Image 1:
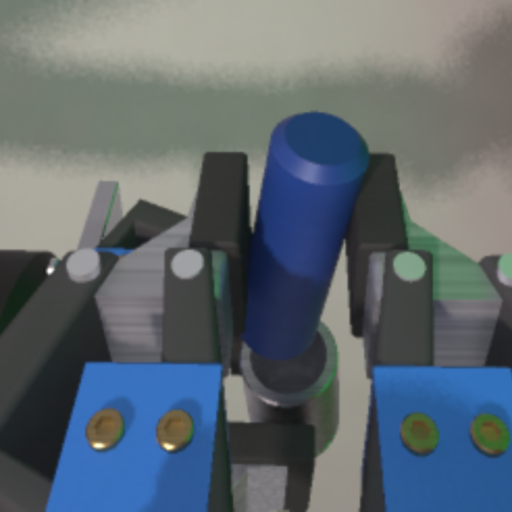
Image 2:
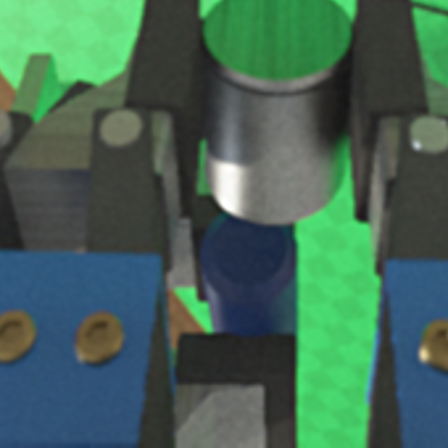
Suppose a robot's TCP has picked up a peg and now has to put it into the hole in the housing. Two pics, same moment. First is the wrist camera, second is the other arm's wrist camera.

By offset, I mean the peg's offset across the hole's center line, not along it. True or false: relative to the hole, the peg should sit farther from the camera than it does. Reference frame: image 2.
True

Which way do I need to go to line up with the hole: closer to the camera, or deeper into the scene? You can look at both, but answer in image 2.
Deeper into the scene.

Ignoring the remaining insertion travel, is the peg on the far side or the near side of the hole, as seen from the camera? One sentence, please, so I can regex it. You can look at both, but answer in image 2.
It is on the near side.

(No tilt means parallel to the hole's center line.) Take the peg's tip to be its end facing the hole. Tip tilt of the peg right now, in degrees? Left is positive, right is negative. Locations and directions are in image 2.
+1.7°

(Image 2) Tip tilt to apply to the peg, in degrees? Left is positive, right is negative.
-1.7°

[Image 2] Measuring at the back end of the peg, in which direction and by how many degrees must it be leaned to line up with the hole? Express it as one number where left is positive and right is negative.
+1.7°

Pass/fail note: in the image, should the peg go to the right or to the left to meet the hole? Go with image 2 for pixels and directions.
To the right

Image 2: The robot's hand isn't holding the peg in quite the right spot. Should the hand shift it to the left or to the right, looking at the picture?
It should shift it to the right.

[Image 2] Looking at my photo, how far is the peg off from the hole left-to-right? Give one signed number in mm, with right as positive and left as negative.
-3.9 mm

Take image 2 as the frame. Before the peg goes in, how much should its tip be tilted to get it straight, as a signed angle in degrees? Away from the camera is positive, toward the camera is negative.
+12.1°

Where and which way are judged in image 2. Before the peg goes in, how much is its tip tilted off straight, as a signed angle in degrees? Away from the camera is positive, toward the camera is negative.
-12.1°
